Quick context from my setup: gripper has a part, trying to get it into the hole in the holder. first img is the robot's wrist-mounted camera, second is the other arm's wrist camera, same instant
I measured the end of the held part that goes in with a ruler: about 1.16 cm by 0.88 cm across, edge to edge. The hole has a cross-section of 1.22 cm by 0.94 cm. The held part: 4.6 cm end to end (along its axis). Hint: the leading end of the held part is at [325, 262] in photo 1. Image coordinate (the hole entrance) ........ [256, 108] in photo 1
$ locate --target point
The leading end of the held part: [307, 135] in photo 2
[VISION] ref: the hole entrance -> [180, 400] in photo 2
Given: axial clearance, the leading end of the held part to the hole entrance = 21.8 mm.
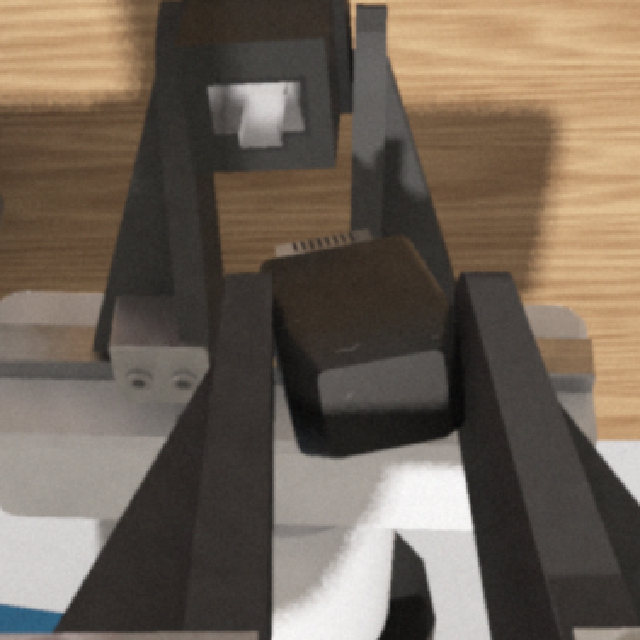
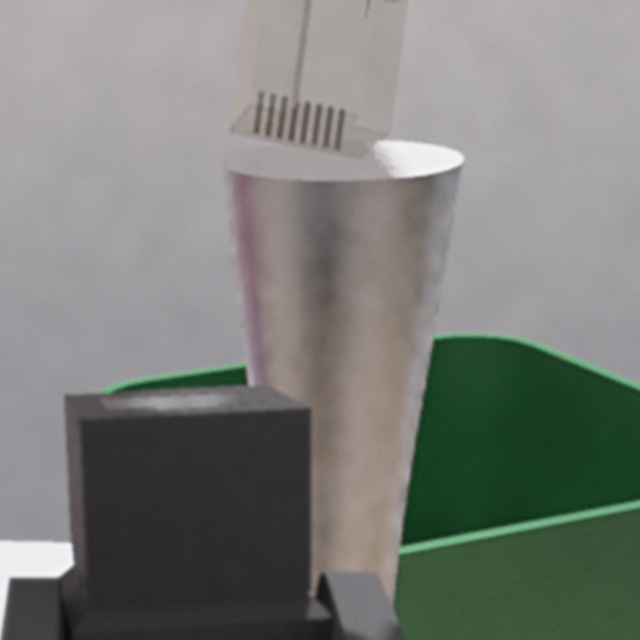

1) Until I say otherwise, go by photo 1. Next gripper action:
Swing the part's back end 7.9° left and 18.0° away from the camera, pivoting on its leading end. Twist it 3.5° clockwise, as seen from its back end. Move the part 11.5 mm left and 7.9 mm toward the camera. Then guide it straight in.
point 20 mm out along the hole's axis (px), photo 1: [241, 186]
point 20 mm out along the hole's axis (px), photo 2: [173, 167]
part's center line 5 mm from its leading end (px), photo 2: [316, 73]
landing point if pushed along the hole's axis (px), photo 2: [309, 408]
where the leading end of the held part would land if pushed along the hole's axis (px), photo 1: [333, 172]
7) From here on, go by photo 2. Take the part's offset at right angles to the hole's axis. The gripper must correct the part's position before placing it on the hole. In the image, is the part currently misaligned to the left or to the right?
To the right
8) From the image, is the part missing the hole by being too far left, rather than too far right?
No
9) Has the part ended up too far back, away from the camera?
No
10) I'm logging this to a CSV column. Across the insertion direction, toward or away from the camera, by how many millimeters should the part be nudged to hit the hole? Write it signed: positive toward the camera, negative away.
-8.4
